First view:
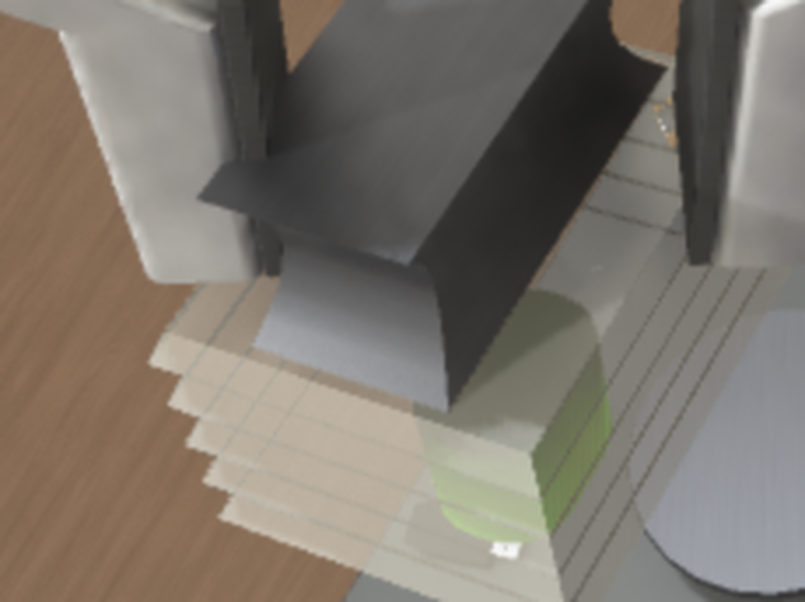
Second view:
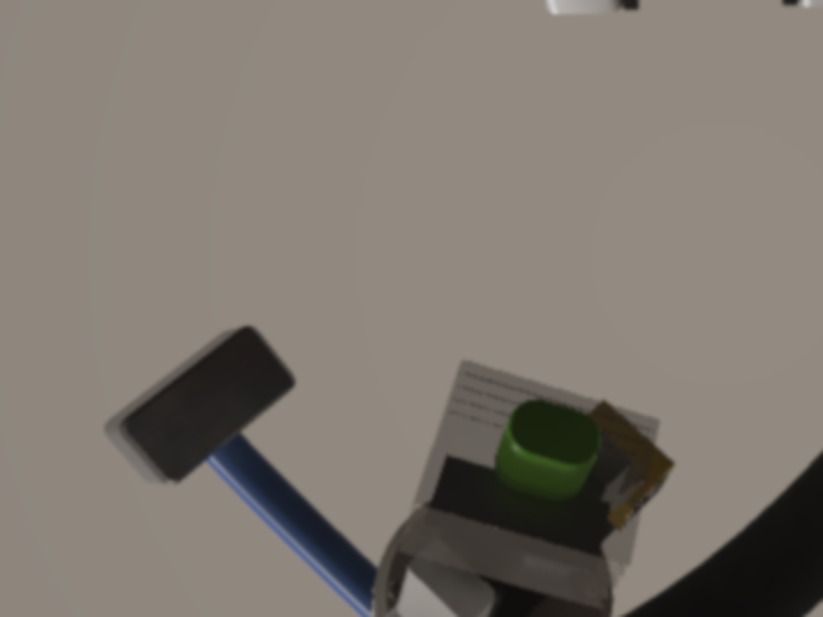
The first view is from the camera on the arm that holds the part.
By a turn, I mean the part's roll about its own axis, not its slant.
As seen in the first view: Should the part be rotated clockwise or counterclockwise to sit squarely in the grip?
counterclockwise

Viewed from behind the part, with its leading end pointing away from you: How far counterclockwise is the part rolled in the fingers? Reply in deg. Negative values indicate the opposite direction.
-29

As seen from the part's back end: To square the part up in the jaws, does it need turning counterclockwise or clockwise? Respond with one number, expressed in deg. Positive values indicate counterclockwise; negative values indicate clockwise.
+29
